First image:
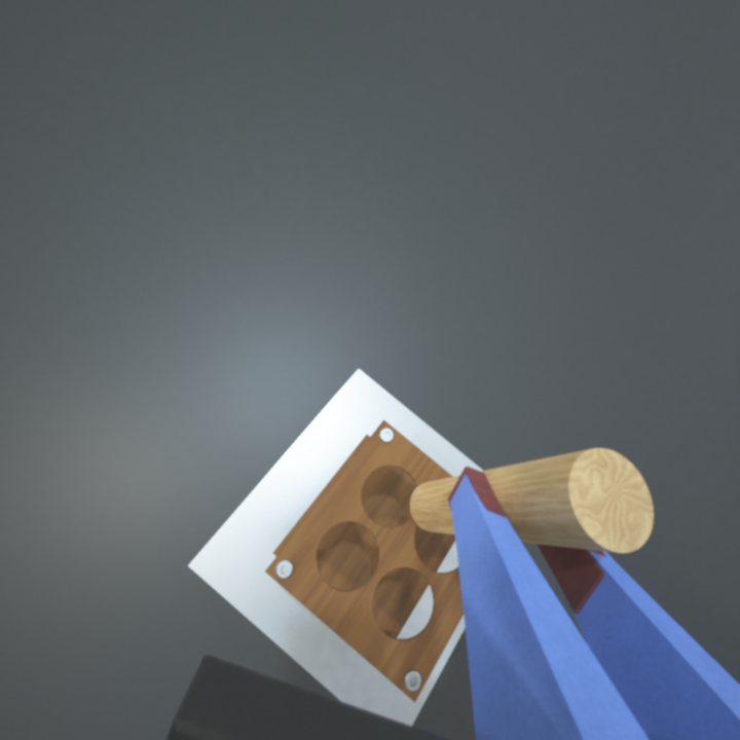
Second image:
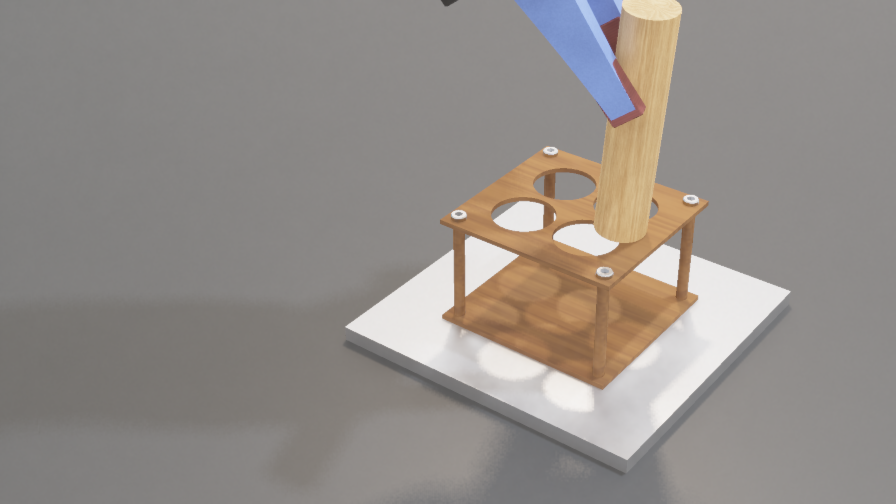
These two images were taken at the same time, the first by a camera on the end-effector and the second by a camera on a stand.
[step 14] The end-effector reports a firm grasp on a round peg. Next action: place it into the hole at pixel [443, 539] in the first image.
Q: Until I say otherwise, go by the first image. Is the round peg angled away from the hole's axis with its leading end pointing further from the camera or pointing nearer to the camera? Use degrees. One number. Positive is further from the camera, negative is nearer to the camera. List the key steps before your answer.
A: Leading end at (432, 506)
50 mm back along its center line: (491, 503)
If it were straight, that would be at (483, 512)
The difference has a component of 7.9 px further from the camera
At about 2.88 px/mm, that's 7.9 / 2.88 = 2.7 mm
Its back end leans asin(2.7 / 50) = 3° that way, so its leading end points nearer to the camera
=> -3
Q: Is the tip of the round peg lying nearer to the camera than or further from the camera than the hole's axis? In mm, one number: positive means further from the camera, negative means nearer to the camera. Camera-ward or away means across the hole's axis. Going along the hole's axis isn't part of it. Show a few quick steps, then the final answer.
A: The first image: leading end at (432, 506), hole at (443, 539)
The second image: leading end at (620, 227), hole at (585, 237)
Let g be the gap along the axis, d the offset away from the first image's camera, and s the offset downward in the first image
s ≈ -12.9 mm
In the first image it looks -7.9 mm out along the axis: 0.37 g + 0.93 d + 0.09 s = -7.9
In the second image it looks 4.9 mm out along the axis: 0.84 g - 0.53 d + 0.05 s = 4.9
Solving: g = 1.6 mm, d = -7.9 mm
=> -7.9
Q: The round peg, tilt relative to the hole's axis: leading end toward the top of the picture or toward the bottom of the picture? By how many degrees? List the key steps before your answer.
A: Leading end at (432, 506)
50 mm back along its center line: (491, 503)
If it were straight, that would be at (483, 512)
The difference has a component of 10.6 px toward the top of the picture
At about 3.15 px/mm, that's 10.6 / 3.15 = 3.4 mm
Its back end leans asin(3.4 / 50) = 4° that way, so its leading end points toward the bottom of the picture
=> 4° down
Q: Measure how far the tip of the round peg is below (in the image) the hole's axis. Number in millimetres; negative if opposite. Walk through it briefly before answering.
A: Leading end at (432, 506), hole at (443, 539)
Gap along the axis ≈ 1.6 mm
Pushed straight in, it lands at (430, 506)
Its miss has a component of 30.1 px toward the top of the picture
Scale that way ≈ 2.34 px/mm
Offset = 30.1 / 2.34 = 12.9 mm
=> -12.9
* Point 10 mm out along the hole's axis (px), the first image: (451, 542)
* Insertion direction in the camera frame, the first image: [-0.18, 0.30, 0.94]
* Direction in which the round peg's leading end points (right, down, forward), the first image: [-0.25, 0.35, 0.90]
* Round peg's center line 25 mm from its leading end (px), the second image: (627, 175)
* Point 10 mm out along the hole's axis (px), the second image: (586, 216)
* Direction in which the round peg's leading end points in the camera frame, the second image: [-0.04, 0.80, 0.60]
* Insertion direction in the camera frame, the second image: [0.01, 0.84, 0.55]
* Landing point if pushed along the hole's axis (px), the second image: (620, 230)
